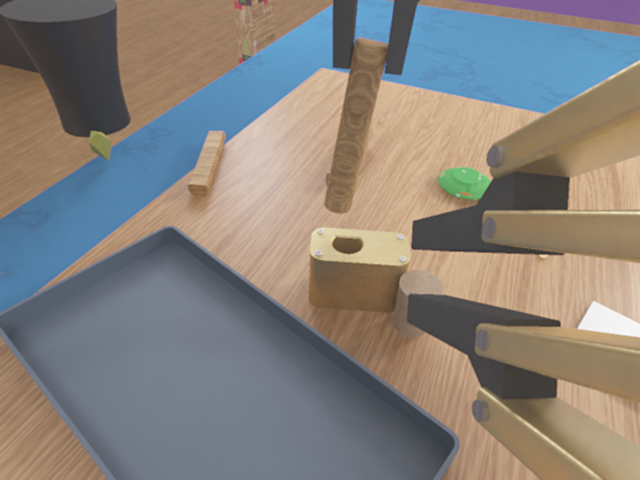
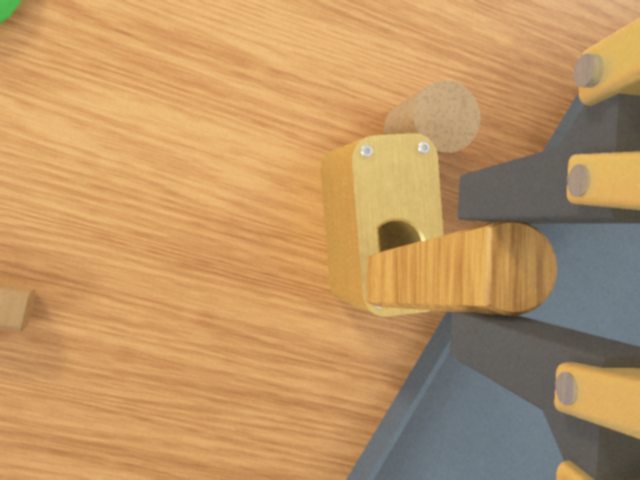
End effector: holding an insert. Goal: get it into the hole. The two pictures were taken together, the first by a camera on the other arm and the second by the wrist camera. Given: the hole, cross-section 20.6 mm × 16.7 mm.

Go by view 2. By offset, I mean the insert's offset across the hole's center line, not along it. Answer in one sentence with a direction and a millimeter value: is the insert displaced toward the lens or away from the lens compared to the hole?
It is displaced 11.0 mm toward the lens.
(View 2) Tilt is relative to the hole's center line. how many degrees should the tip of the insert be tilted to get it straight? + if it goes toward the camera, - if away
+6.3°
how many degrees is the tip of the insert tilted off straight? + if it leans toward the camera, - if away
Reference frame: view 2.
-6.3°
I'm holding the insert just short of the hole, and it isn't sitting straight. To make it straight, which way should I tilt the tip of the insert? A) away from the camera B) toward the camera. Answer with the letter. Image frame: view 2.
B
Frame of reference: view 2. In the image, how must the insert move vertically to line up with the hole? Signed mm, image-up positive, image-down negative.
+11.7 mm
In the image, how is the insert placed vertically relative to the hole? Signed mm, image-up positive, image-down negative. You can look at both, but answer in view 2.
-11.7 mm
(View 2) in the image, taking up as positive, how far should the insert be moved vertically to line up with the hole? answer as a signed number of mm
+11.7 mm
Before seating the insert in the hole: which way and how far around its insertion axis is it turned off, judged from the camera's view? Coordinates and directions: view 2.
clockwise 7.9°
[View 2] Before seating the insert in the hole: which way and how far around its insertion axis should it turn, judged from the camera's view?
counterclockwise 7.9°
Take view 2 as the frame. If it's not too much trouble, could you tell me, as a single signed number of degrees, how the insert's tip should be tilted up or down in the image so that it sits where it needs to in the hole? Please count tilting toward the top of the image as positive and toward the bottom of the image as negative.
+5.1°
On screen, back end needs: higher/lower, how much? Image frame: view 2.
Lower, 5.1°
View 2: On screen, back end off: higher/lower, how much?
Higher, 5.1°
